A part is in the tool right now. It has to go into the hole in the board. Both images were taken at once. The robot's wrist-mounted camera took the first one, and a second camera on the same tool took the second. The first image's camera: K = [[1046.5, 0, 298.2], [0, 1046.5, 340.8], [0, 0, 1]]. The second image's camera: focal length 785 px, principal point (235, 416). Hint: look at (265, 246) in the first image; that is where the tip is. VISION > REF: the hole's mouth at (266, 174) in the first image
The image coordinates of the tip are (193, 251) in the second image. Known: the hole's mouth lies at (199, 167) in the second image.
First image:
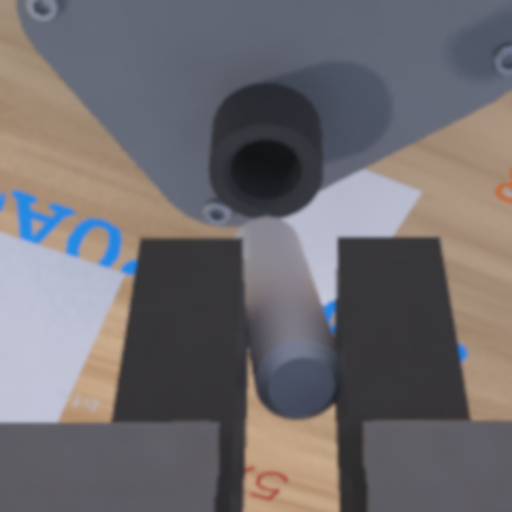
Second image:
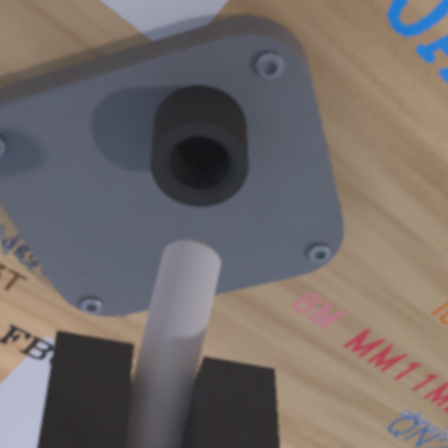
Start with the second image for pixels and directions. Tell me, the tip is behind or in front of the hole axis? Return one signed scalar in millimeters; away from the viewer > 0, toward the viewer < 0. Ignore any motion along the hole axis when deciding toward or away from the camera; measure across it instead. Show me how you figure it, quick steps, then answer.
The second image: tip at (193, 251), hole at (199, 167)
The first image: tip at (265, 246), hole at (266, 174)
Let g be the gap along the axis, d the offset away from the second image's camera, and s the offset to the right in the second image
s ≈ -0.6 mm
In the second image it looks 11.5 mm out along the axis: 0.57 g + 0.82 d = 11.5
In the first image it looks 8.4 mm out along the axis: 0.57 g - 0.79 d + 0.21 s = 8.4
Solving: g = 17.5 mm, d = 1.8 mm
Answer: 1.8
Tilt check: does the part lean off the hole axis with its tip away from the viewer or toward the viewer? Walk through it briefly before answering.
If it were straight, the part would be seen about 41° from end-on
It's seen about 57° from end-on
Its rear end leans 57 - 41 = 16° away from the viewer, so its tip points toward the viewer
Answer: Toward
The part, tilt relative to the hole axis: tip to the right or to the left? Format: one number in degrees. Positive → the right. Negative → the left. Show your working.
Tip at (193, 251)
20 mm back along its center line: (164, 377)
If it were straight, that would be at (191, 357)
The difference has a component of 27.2 px to the left
At about 7.76 px/mm, that's 27.2 / 7.76 = 3.5 mm
Its rear end leans asin(3.5 / 20) = 10° that way, so its tip points to the right
Answer: 10
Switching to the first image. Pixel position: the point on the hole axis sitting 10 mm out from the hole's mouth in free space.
(264, 220)
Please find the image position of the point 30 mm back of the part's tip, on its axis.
(295, 364)
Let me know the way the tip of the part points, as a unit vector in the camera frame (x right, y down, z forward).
[-0.12, -0.44, 0.89]
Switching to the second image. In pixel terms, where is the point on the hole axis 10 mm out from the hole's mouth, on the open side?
(198, 208)
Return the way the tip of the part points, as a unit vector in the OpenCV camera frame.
[0.17, -0.91, 0.37]
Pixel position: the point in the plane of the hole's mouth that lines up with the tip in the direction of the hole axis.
(195, 176)
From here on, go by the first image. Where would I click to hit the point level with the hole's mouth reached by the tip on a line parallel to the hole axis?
(267, 161)
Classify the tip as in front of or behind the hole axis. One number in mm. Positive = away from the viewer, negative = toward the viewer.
-1.9
